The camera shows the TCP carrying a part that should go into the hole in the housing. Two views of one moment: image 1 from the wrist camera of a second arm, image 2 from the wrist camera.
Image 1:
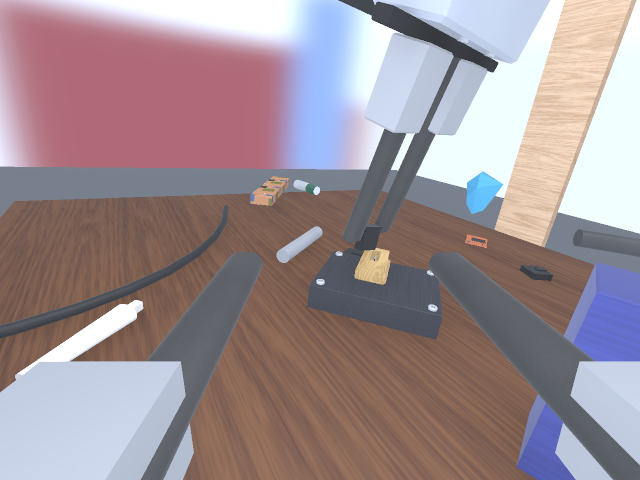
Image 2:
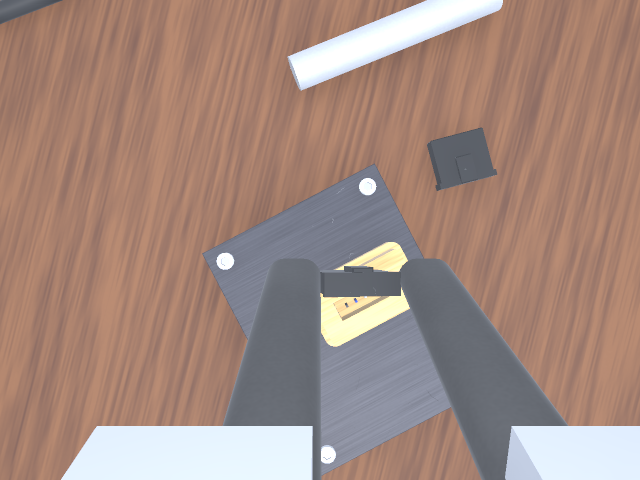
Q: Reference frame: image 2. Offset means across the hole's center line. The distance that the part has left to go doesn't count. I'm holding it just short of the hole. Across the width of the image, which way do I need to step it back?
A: To the right.
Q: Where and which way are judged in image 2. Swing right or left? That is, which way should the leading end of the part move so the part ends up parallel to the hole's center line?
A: Right
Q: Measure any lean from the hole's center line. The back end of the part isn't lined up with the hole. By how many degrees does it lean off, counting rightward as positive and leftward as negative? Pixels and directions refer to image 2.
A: +10.3°
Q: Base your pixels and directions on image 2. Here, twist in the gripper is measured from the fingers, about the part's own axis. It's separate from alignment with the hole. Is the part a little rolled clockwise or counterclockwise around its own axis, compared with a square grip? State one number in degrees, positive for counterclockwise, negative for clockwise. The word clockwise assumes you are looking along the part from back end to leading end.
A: 0.1
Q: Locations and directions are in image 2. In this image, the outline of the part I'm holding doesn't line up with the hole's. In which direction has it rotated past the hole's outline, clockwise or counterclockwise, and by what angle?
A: Clockwise, 27.7°.
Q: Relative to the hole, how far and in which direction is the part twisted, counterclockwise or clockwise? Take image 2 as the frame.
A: It's twisted 27.7° clockwise.
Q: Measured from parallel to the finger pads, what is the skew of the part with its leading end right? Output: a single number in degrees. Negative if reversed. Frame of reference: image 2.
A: -11.2
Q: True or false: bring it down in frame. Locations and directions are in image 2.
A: True
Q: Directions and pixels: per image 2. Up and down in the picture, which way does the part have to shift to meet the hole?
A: Down
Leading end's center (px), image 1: (364, 249)
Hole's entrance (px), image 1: (375, 255)
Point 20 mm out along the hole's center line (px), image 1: (380, 228)
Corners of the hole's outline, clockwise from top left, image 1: (373, 250), (381, 251), (378, 261), (369, 259)
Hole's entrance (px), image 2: (366, 297)
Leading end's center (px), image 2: (346, 279)
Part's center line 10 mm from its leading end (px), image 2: (356, 282)
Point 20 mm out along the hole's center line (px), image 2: (374, 307)
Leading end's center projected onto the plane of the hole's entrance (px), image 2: (345, 278)
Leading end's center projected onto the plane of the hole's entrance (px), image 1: (363, 254)
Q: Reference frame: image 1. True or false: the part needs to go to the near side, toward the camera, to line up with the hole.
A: False
